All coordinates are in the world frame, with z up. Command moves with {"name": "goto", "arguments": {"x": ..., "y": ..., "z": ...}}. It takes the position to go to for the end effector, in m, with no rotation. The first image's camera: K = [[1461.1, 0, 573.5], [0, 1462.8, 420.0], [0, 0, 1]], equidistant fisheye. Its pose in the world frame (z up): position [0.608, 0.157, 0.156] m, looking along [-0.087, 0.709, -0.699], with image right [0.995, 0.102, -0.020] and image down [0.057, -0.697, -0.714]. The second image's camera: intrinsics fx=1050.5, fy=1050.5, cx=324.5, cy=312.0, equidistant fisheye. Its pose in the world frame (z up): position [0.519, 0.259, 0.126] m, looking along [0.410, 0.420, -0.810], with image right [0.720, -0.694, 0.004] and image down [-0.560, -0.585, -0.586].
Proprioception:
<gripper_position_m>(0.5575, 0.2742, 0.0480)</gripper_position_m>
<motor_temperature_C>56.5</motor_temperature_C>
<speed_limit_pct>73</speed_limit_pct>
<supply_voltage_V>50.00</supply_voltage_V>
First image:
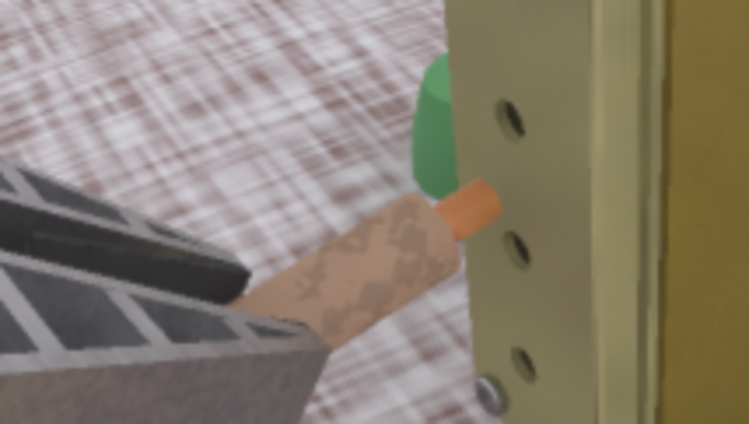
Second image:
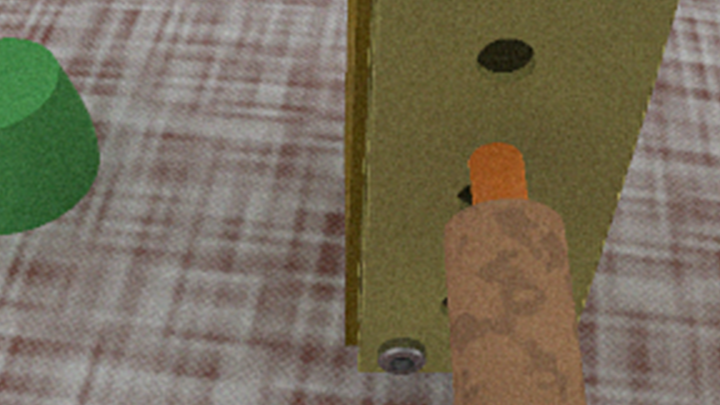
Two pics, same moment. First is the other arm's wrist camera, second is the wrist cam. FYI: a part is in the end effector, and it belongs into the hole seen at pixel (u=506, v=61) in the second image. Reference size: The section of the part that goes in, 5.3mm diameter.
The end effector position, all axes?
(0.5575, 0.2742, 0.0480)
